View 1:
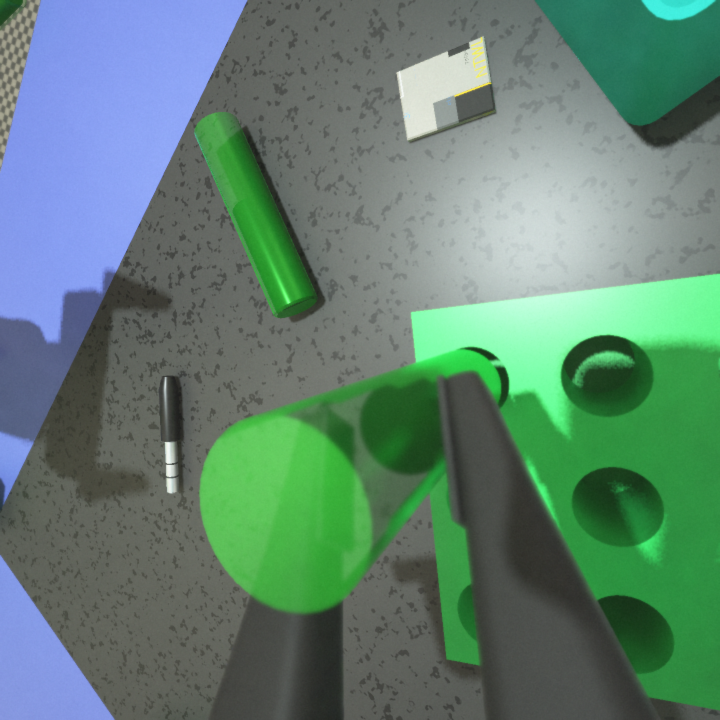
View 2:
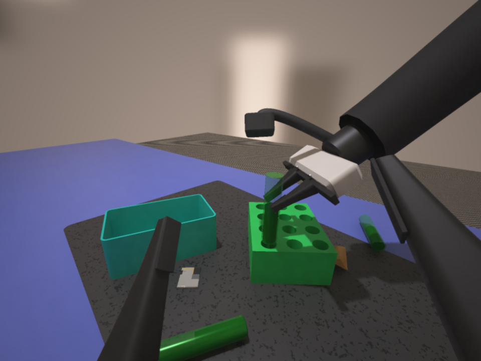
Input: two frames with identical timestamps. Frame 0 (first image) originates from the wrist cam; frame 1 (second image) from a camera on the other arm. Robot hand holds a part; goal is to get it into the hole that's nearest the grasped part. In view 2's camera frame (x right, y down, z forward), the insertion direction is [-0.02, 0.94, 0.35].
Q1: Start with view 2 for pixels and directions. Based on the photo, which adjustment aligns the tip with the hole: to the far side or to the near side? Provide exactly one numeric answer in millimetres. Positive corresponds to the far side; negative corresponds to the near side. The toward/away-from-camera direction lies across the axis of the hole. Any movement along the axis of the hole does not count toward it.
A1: 1.1
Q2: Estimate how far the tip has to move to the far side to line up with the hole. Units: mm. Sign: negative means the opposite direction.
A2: 1.1
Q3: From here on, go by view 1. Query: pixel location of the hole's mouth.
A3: [471, 383]
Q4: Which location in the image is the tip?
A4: [463, 386]
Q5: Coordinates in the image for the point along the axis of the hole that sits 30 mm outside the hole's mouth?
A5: [446, 400]
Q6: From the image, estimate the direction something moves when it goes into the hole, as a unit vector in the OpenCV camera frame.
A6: [0.41, -0.09, 0.91]
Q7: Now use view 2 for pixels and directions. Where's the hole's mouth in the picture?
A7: [268, 243]
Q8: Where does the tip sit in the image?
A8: [269, 240]
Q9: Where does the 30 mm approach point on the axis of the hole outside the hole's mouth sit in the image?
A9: [270, 224]
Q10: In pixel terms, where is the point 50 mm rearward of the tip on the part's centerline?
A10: [271, 207]
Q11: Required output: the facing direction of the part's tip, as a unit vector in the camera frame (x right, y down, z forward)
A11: [-0.02, 0.94, 0.35]
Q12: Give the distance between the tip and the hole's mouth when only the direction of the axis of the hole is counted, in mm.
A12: 6.2 mm
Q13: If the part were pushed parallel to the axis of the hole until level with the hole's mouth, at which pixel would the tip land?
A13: [268, 244]
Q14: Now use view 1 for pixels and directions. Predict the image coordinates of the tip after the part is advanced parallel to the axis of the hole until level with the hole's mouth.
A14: [467, 383]
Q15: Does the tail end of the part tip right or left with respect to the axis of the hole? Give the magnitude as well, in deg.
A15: 0°
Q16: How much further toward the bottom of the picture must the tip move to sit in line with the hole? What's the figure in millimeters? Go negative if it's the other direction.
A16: -0.1
